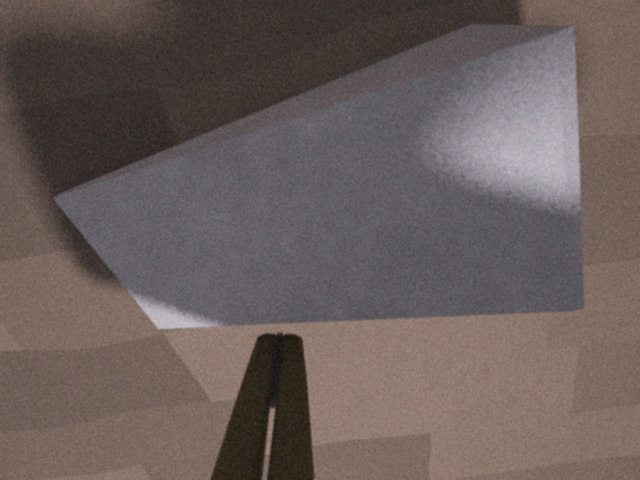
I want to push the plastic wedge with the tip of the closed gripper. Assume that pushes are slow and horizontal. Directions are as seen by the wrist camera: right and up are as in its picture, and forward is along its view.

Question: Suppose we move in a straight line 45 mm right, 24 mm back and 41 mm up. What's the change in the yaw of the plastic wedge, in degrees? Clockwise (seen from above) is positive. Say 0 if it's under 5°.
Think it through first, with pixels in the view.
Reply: The push goes from (280, 339) to (469, 187).
In the view, it goes mostly right.
The center of mass is at (338, 207). Projected to the push's height, it's at (337, 199).
The push's line passes below the center of mass.
Pushing right, below the center of mass, turns it counterclockwise.
Answer: -13
